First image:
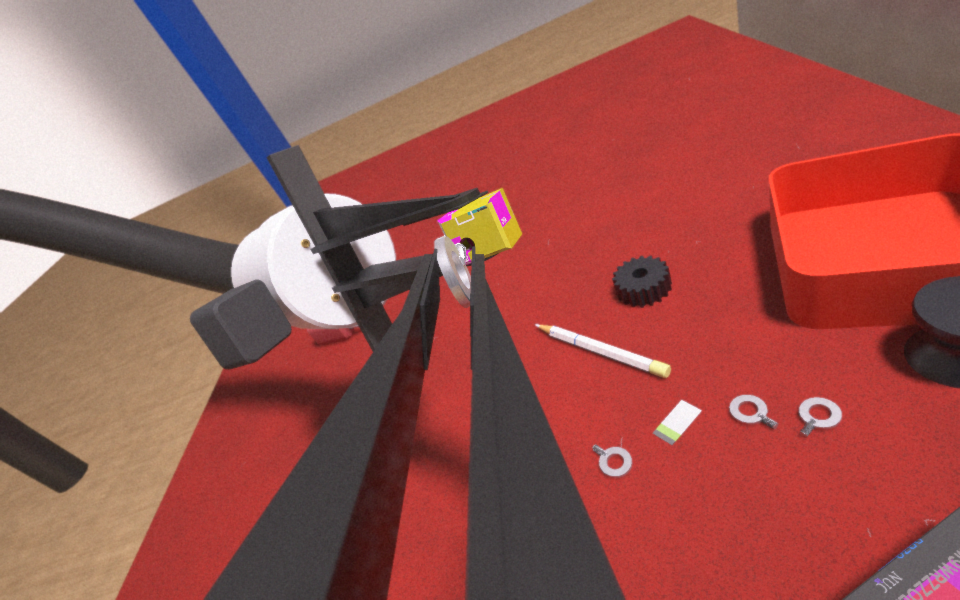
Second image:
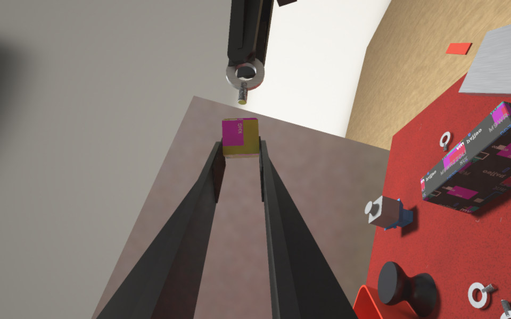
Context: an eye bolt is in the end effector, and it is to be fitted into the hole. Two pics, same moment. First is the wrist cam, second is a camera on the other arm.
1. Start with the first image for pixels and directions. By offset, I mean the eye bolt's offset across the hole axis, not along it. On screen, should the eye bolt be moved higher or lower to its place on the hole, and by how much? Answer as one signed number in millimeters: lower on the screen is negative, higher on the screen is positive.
-1.6 mm
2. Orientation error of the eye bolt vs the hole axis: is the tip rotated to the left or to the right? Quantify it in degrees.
Left, 16.2 degrees
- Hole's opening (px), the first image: (467, 245)
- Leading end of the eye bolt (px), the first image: (458, 250)
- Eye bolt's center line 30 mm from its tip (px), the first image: (454, 286)
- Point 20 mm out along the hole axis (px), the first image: (447, 264)
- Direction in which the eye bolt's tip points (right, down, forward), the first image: [0.00, -0.42, 0.91]
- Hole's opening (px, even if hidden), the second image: (245, 120)
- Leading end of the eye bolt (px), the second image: (242, 102)
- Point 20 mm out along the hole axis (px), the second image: (243, 84)
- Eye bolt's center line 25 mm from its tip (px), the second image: (246, 64)
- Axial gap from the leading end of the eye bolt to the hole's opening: 10.2 mm
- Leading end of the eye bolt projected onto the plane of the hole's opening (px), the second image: (242, 121)
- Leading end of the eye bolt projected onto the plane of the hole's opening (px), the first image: (468, 241)
